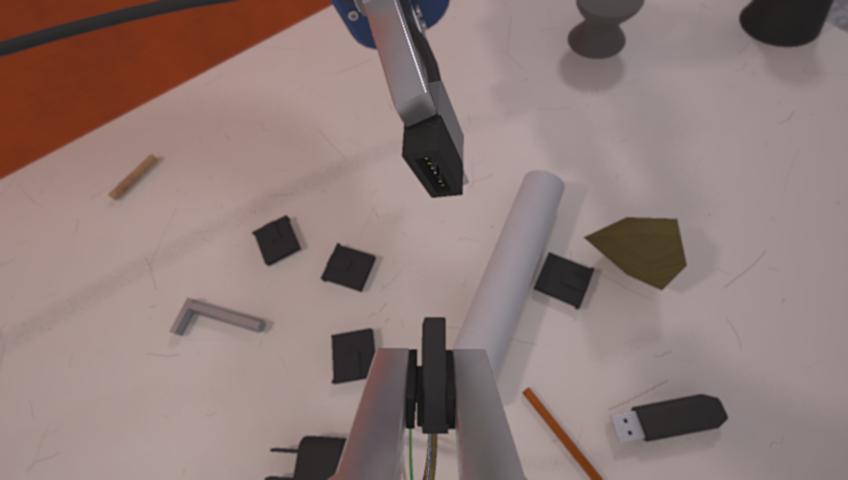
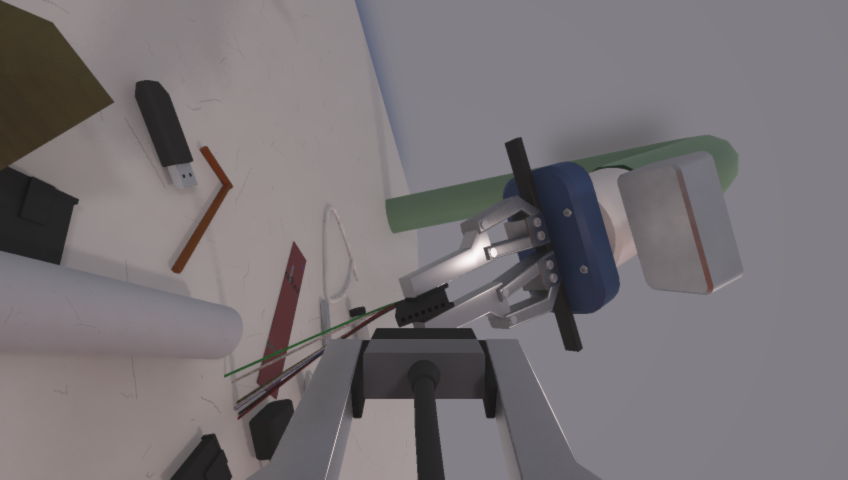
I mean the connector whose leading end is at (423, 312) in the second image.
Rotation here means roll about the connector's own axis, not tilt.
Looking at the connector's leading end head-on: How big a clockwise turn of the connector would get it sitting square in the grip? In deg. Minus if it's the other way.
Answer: 3
